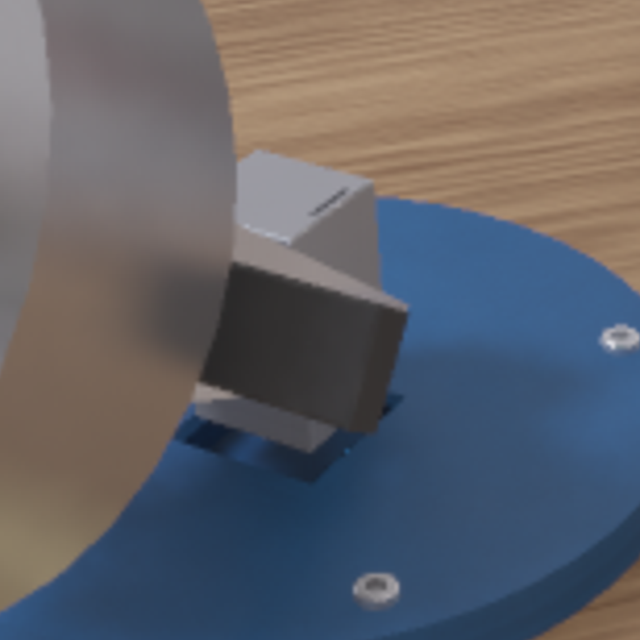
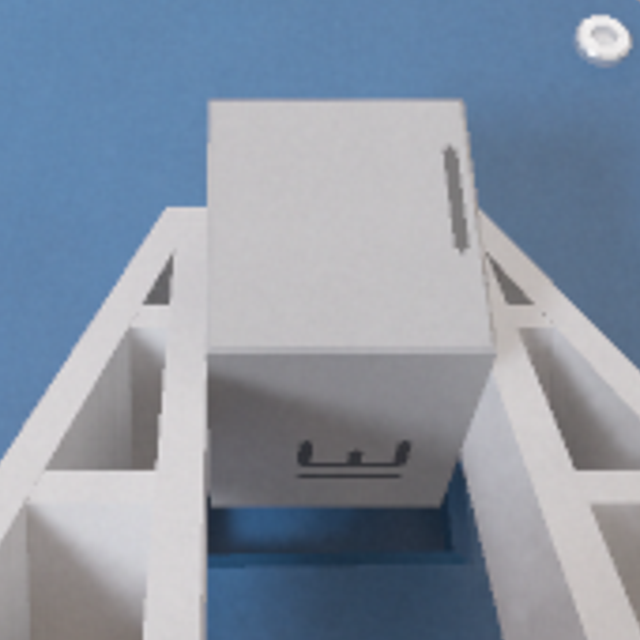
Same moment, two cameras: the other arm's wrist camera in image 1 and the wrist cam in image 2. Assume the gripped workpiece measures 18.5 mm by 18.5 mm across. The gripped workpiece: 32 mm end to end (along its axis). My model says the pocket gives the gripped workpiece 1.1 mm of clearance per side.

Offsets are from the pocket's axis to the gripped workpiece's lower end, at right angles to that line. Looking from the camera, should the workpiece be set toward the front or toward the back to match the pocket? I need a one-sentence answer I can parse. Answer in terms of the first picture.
It should be set toward the front.
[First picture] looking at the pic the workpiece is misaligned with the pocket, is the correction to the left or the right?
to the left
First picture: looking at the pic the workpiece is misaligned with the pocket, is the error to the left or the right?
to the right
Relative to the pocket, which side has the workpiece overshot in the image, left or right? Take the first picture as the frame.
Right
